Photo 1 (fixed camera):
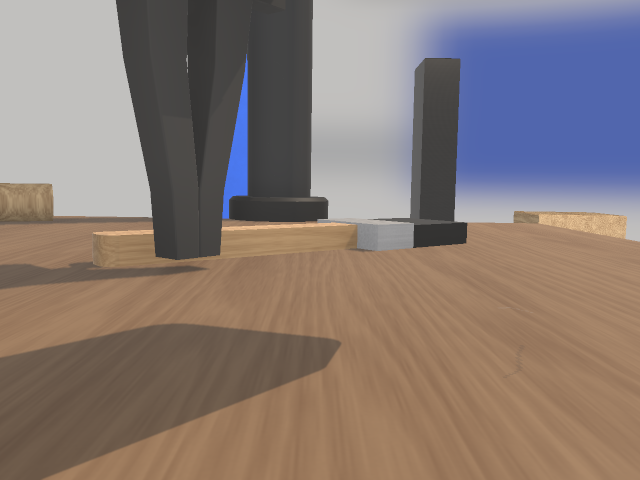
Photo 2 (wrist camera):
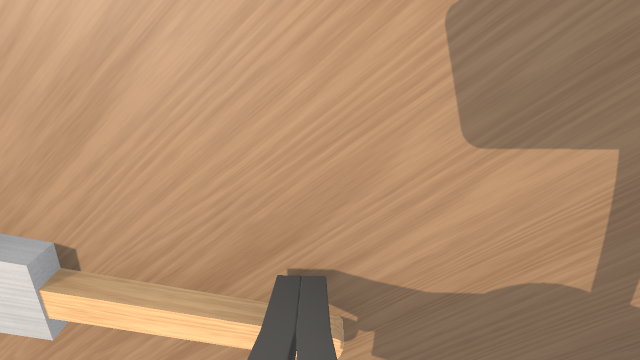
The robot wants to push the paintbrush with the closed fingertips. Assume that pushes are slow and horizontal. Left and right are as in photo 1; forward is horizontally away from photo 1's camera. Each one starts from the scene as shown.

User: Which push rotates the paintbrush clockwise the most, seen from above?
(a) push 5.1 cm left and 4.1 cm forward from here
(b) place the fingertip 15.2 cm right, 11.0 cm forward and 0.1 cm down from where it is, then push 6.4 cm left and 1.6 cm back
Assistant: (a)

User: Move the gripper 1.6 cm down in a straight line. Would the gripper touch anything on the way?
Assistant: Yes.

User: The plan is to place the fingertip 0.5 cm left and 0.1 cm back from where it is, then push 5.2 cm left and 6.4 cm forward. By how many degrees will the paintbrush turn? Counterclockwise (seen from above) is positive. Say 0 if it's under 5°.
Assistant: -30

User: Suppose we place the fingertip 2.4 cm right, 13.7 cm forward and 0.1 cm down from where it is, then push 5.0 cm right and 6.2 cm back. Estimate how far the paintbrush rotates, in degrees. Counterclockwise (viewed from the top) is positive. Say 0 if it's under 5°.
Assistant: -21

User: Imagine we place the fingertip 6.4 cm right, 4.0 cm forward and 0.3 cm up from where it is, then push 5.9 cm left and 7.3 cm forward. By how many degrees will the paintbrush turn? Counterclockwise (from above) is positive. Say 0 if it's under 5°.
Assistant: -45

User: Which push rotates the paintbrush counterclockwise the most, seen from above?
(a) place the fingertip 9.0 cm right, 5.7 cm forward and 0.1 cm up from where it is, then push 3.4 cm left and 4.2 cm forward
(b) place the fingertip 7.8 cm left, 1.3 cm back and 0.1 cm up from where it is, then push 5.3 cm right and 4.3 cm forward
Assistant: (a)
